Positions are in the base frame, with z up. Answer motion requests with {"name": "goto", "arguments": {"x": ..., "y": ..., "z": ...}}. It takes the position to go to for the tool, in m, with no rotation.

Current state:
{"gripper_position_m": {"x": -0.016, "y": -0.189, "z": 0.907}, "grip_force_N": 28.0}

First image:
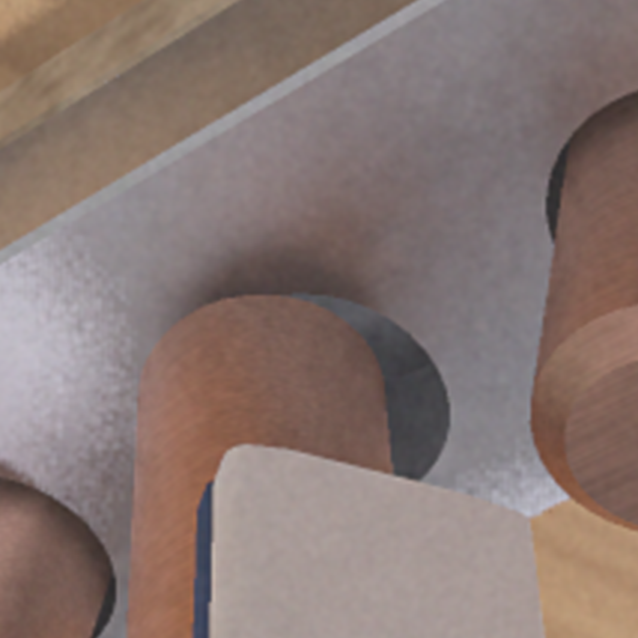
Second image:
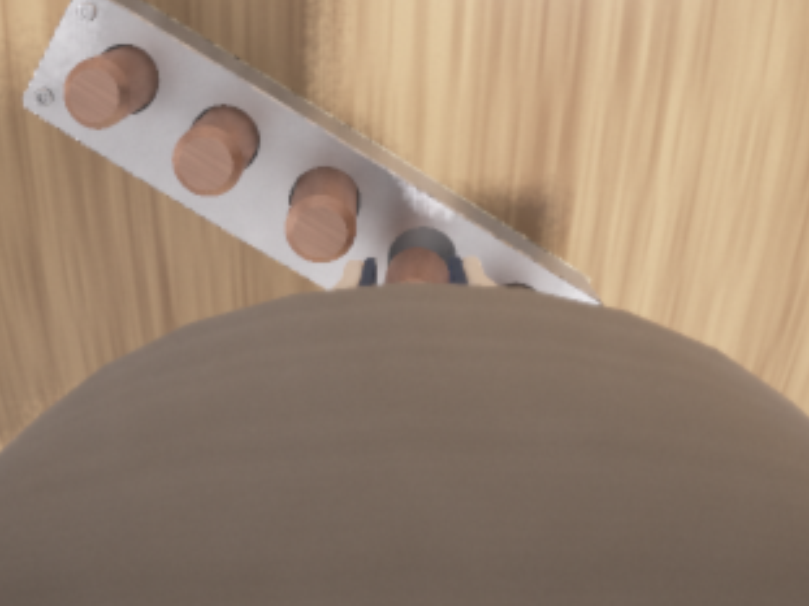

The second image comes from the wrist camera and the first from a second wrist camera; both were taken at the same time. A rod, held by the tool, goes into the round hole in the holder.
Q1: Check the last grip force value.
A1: 28.0 N
